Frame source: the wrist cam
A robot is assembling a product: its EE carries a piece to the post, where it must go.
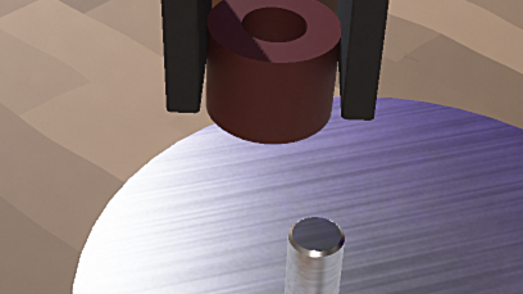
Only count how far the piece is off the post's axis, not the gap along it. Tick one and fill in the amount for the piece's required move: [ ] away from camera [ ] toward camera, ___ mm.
Toward camera, 10 mm
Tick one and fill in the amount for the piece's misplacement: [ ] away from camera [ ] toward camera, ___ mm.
Away from camera, 10 mm
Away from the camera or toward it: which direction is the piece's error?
Away from the camera.
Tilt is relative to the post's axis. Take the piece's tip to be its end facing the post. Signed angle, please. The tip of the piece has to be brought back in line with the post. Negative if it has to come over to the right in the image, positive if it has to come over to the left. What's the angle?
-2°
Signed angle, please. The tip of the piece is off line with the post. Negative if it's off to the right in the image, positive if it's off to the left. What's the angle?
2°
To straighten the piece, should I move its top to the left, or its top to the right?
Top to the left
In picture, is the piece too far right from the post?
No
